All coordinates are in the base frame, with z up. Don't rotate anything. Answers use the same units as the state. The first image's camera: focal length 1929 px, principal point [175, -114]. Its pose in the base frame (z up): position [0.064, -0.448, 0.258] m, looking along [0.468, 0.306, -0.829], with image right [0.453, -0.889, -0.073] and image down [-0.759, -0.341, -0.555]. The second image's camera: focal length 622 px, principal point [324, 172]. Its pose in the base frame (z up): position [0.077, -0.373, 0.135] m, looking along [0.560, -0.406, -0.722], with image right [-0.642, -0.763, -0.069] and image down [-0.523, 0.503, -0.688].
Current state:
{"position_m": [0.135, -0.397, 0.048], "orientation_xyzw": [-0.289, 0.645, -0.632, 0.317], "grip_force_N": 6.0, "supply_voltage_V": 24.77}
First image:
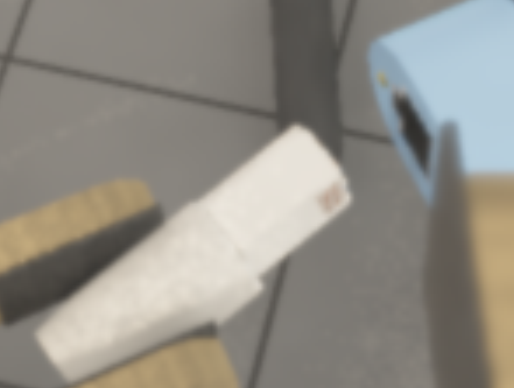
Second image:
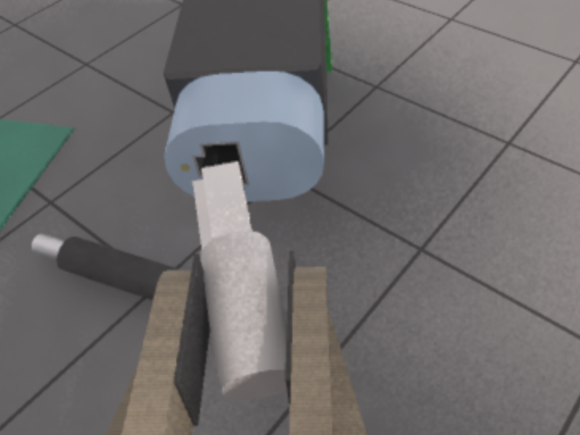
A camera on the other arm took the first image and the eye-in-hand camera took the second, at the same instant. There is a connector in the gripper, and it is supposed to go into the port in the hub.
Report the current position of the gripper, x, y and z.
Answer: [0.135, -0.397, 0.048]

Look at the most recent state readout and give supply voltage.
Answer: 24.77 V
